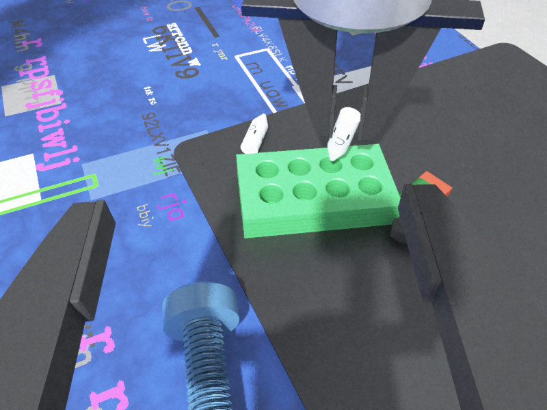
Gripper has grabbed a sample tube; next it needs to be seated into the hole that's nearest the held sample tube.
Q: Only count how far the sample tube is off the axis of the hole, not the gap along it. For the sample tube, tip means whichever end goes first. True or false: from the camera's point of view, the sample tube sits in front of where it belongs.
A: True
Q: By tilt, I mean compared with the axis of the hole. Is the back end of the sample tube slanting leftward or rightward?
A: It slants rightward.
